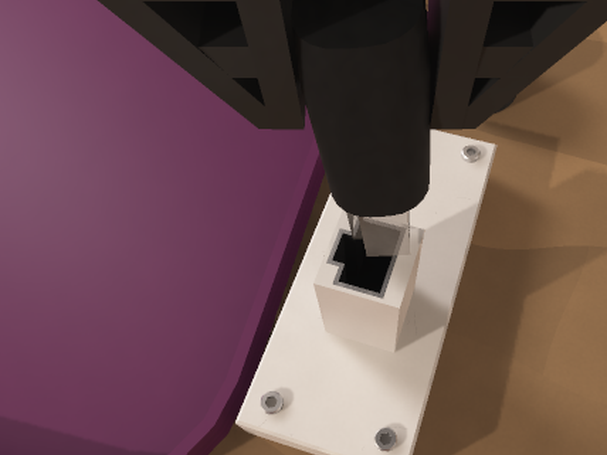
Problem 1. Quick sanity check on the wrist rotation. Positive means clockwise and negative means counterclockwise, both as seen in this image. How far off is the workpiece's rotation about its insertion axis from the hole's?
-17°

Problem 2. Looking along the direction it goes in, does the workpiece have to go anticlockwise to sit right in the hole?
No

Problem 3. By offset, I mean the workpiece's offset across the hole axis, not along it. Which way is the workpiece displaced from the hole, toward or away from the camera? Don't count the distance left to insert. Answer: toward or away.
away

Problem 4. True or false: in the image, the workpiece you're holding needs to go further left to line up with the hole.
True

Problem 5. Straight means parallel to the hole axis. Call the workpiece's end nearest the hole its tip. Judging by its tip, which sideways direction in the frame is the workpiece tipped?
Right

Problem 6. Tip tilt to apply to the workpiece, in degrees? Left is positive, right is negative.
+6°

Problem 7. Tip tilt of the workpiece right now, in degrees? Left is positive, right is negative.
-6°
